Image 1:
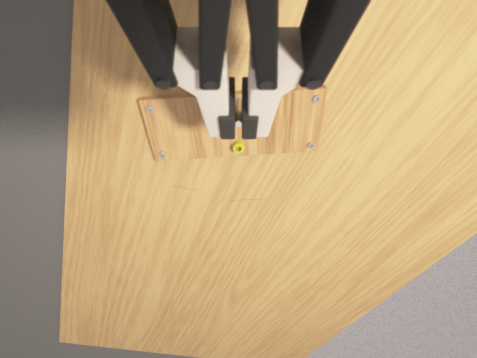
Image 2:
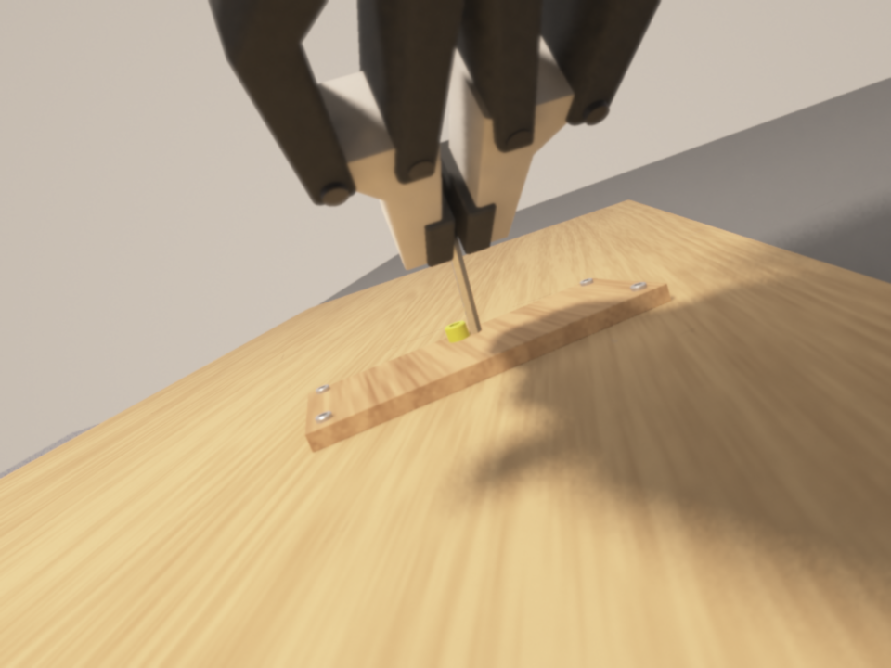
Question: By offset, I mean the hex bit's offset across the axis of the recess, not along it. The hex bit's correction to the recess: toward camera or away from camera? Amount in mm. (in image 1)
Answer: Away from camera, 33 mm.

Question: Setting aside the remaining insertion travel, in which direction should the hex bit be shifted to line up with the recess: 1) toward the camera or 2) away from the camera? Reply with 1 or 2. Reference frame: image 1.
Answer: 2

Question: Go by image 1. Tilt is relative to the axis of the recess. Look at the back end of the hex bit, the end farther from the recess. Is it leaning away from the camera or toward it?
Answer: Toward it

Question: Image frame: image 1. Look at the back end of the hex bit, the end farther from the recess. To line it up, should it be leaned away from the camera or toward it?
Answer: Away
